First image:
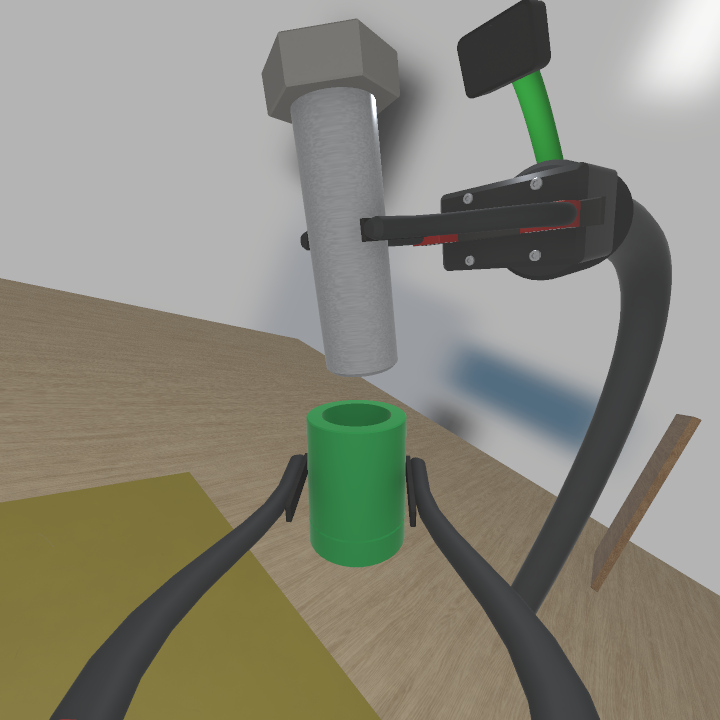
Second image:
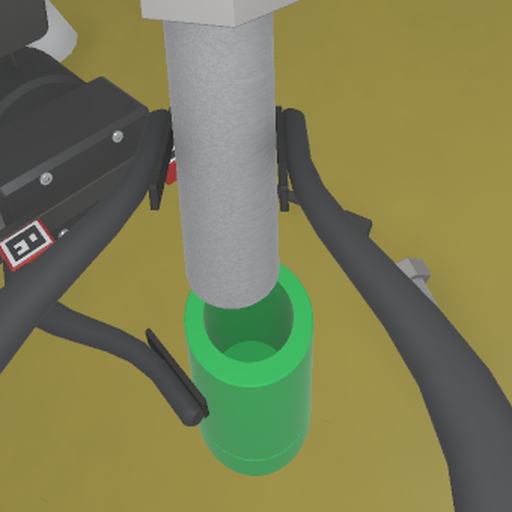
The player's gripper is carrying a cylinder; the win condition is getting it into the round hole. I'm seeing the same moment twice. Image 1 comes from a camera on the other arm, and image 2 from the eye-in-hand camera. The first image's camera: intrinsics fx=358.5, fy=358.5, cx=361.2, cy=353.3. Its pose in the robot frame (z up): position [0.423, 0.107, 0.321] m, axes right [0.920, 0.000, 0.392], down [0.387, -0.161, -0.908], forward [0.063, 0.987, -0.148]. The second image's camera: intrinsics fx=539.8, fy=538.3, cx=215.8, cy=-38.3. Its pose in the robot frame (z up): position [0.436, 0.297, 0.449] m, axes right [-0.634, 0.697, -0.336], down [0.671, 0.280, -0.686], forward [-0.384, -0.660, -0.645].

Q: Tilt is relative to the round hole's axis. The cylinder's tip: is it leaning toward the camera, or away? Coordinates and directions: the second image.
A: toward

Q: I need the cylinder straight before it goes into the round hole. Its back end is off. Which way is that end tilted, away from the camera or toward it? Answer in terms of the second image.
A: Away from the camera.

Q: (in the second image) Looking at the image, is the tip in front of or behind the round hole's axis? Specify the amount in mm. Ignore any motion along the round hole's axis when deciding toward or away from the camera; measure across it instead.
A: 0 mm
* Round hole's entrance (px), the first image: [356, 413]
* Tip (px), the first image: [362, 366]
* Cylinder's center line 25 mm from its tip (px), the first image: [354, 294]
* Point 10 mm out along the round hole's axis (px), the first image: [356, 387]
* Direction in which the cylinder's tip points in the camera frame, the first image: [0.11, 0.96, 0.26]
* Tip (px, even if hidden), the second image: [232, 270]
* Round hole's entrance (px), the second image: [248, 312]
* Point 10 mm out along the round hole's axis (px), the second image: [246, 290]
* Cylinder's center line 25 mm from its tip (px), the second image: [228, 193]
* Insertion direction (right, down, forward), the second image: [0.06, 0.90, 0.44]
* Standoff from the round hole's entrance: 18 mm
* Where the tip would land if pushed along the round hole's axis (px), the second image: [235, 311]
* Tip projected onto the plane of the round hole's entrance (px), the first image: [362, 416]
